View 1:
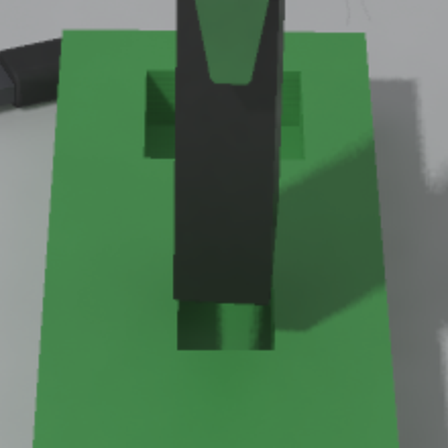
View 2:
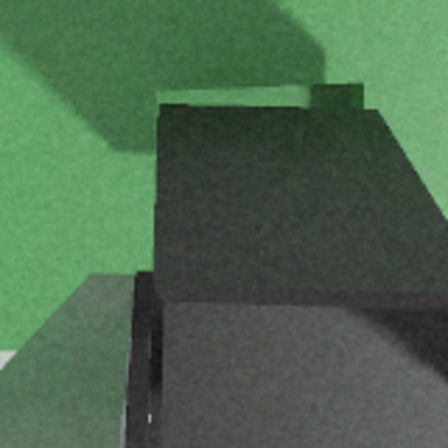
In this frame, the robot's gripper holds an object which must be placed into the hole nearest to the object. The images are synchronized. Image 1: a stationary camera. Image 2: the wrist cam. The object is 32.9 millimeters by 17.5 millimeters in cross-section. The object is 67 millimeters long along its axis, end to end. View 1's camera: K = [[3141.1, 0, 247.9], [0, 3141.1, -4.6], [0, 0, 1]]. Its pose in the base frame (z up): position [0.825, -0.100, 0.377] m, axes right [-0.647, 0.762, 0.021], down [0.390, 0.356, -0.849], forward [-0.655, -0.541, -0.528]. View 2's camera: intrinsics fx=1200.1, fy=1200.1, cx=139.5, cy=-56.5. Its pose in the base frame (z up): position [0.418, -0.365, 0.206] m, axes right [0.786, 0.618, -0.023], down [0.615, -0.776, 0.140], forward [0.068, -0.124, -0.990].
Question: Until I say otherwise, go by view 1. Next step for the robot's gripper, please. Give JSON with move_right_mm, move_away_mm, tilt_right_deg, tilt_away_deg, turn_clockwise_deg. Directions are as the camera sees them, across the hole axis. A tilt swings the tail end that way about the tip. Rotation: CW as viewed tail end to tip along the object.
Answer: {"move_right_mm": -0.1, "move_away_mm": 0.0, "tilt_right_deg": 0, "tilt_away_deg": 0, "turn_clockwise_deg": -4}
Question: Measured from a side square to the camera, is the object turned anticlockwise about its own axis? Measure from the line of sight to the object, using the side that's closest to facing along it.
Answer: No
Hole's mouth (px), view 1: (225, 294)
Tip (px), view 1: (227, 253)
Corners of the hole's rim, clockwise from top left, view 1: (178, 241), (271, 242), (275, 350), (177, 349)
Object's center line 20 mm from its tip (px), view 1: (229, 164)
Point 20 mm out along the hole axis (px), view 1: (227, 207)
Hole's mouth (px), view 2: (260, 141)
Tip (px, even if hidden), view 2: (264, 160)
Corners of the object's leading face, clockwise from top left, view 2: (165, 109), (367, 114), (363, 210), (163, 205)
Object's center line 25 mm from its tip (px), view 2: (280, 220)
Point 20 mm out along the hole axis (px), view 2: (270, 183)
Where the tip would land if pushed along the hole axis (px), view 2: (260, 140)
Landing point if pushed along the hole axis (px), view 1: (226, 294)
